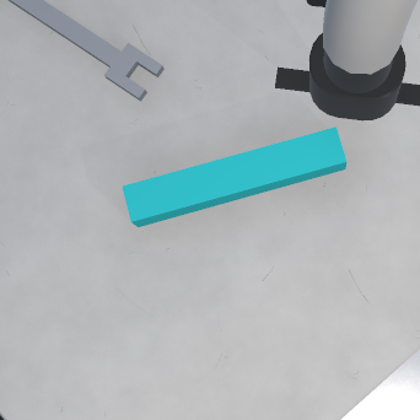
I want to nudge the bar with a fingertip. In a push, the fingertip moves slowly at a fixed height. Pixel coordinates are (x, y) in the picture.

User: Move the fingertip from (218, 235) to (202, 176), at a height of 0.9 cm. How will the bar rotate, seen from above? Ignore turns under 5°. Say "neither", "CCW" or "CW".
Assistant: CW
